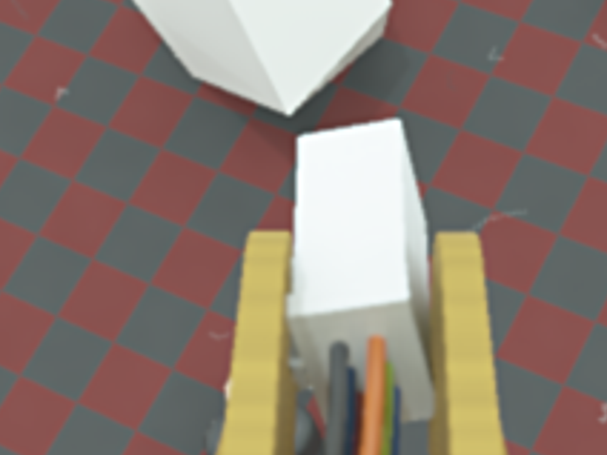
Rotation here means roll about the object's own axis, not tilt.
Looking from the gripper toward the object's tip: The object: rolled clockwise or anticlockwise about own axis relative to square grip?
anticlockwise
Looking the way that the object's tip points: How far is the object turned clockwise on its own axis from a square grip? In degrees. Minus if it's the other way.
-12
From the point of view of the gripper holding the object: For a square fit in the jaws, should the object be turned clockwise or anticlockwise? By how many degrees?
clockwise, 12 degrees
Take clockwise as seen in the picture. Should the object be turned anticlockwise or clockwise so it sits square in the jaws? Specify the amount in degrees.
clockwise, 12 degrees
